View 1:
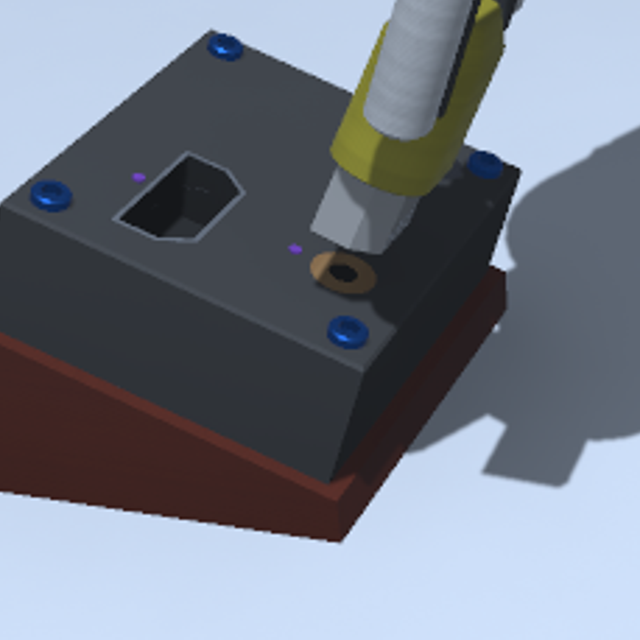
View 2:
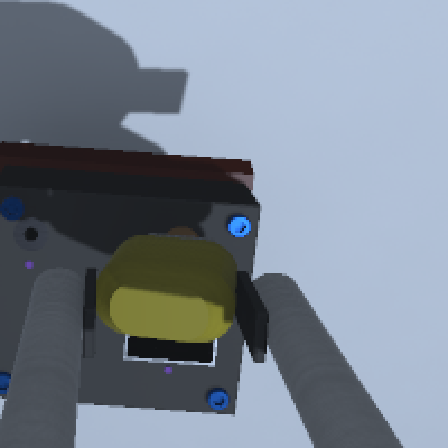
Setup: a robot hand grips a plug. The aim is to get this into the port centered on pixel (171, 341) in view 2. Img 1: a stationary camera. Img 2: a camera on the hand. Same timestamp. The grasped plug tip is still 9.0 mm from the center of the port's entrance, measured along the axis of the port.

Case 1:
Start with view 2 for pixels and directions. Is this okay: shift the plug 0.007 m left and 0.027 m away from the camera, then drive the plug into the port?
No. Tilt the plug's tail end 11 degrees right and 7 degrees away from the camera, pivoting on its tip. Turn it 3 degrees clockwise, as seen from its tail end. Then make that move, and guide it straight in.
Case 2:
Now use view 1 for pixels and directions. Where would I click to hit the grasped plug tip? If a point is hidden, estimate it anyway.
(363, 224)
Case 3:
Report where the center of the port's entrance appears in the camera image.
(185, 200)
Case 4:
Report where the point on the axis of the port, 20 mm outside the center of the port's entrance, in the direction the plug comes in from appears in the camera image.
(212, 95)
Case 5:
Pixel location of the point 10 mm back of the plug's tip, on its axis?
(387, 169)
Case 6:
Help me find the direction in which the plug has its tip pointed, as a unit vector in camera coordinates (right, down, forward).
[-0.42, 0.85, 0.32]
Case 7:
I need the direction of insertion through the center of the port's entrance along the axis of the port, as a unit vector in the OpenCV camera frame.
[-0.31, 0.80, 0.51]
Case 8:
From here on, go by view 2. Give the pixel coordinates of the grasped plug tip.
(180, 256)
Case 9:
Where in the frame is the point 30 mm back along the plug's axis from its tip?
(164, 296)
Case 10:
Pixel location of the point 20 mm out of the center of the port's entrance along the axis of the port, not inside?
(178, 380)
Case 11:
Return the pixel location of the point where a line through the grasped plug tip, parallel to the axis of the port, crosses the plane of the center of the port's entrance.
(176, 243)
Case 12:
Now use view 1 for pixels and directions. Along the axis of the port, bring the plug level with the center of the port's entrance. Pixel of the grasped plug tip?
(349, 270)
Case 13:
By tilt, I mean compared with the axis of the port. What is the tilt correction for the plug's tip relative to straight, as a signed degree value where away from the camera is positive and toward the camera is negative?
+11°
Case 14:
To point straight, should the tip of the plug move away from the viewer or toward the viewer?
away
